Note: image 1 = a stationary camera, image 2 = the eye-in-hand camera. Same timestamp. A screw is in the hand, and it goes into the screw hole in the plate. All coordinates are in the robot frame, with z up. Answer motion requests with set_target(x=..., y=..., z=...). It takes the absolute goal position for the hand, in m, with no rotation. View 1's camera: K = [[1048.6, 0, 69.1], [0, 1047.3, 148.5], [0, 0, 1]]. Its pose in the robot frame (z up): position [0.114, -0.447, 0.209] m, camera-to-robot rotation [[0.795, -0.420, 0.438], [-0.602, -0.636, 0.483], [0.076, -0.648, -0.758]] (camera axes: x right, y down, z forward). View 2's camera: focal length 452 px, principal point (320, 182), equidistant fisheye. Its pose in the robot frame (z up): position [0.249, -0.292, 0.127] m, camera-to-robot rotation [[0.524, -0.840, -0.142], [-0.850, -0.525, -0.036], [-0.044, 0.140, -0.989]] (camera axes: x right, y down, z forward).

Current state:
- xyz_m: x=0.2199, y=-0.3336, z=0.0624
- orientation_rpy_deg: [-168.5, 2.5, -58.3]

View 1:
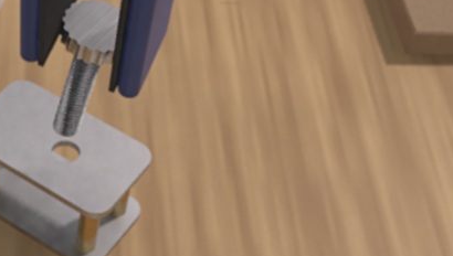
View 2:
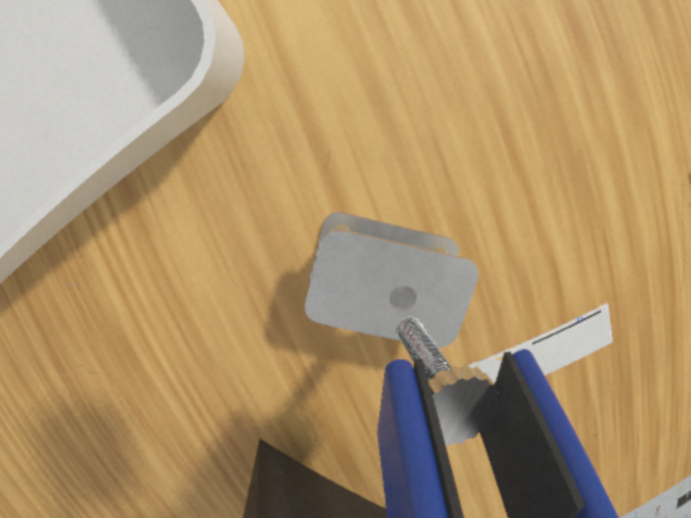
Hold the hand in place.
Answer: set_target(x=0.2199, y=-0.3336, z=0.0624)

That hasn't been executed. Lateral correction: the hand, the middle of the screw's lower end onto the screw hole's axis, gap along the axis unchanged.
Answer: set_target(x=0.2221, y=-0.3322, z=0.0624)
